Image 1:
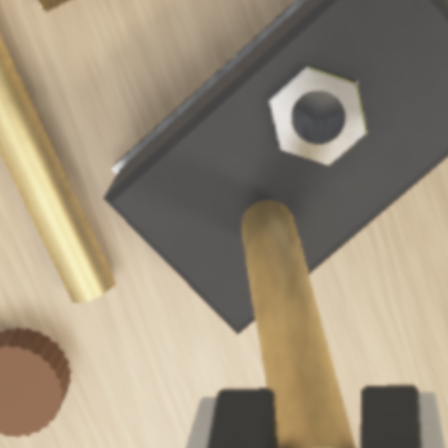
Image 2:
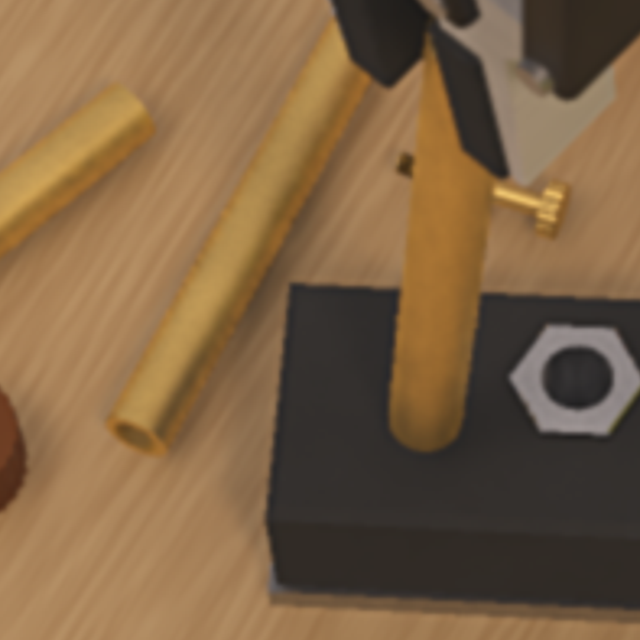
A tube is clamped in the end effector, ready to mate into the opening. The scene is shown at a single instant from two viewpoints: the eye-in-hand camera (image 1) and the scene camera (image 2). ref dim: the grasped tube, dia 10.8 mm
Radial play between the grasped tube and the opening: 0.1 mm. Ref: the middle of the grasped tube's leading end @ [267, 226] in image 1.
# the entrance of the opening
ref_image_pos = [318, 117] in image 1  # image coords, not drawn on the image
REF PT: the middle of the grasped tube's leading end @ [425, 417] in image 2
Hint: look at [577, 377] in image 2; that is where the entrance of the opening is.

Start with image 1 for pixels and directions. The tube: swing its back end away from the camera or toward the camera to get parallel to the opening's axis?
away
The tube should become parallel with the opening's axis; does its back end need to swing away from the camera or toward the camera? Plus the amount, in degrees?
away, 2°
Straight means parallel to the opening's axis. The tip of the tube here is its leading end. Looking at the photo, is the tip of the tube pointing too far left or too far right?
It's pointing too far left.
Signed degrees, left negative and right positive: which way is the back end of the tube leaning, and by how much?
+6°
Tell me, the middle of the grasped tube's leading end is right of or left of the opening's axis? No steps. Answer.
left
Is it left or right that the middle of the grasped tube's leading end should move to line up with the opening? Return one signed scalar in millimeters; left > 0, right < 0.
-6.6
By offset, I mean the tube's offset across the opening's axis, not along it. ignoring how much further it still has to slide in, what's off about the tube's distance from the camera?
it's too far
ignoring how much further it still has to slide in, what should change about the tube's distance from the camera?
make it closer
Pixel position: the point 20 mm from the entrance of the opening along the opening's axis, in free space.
[315, 141]
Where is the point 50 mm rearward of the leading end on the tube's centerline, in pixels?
[285, 308]
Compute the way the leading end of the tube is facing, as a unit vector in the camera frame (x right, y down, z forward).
[-0.14, -0.35, 0.93]
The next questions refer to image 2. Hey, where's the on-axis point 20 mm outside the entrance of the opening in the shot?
[577, 313]
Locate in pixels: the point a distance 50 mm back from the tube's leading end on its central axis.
[442, 277]
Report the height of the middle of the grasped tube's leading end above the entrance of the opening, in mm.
2.7 mm
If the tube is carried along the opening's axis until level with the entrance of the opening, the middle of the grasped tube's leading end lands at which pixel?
[426, 426]
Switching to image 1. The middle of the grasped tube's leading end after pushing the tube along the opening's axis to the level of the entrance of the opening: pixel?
[268, 222]
